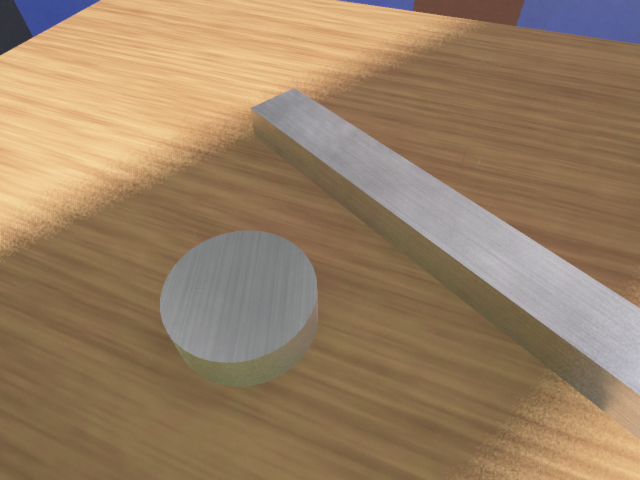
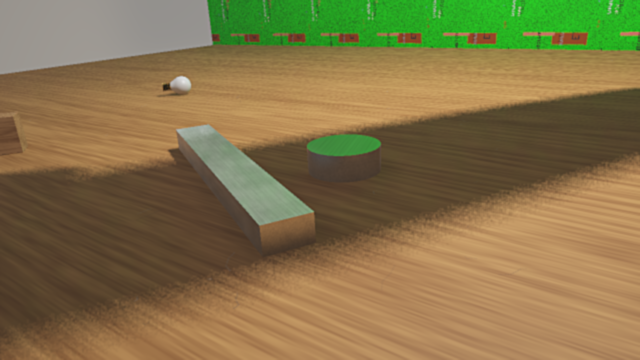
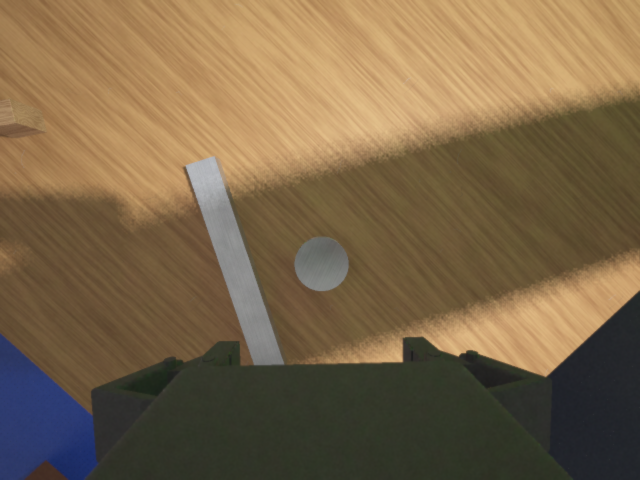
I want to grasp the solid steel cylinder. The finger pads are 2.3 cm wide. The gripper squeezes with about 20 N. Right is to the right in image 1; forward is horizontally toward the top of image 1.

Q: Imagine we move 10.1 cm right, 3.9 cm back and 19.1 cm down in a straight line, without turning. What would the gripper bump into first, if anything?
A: The solid steel bar
